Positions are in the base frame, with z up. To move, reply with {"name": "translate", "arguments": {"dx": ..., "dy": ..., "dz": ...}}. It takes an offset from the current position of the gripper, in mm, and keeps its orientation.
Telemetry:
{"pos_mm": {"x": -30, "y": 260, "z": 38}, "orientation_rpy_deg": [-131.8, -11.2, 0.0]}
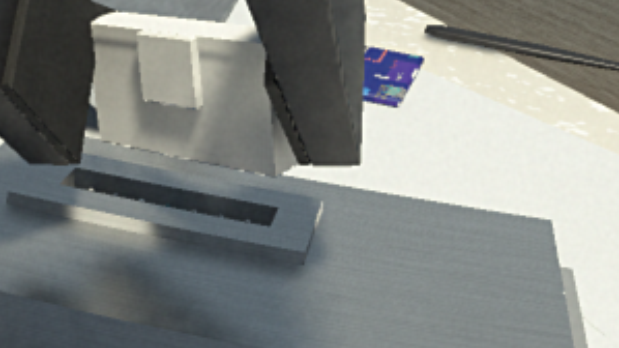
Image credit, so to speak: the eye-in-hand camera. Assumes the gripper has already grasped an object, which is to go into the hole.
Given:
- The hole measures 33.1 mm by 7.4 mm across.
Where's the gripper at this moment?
{"x": -30, "y": 260, "z": 38}
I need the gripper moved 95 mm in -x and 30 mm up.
{"name": "translate", "arguments": {"dx": -95, "dy": 0, "dz": 30}}
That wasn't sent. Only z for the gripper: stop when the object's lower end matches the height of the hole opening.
{"name": "translate", "arguments": {"dx": 0, "dy": 0, "dz": -11}}
